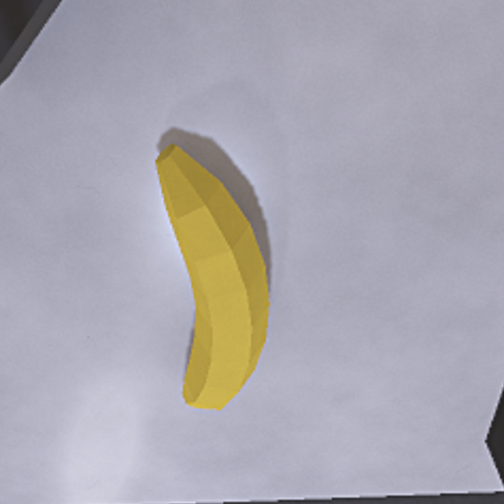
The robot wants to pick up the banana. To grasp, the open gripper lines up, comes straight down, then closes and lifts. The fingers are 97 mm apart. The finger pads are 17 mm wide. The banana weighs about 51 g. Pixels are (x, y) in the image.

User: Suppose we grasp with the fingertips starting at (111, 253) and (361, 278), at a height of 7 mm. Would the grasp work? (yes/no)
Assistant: yes
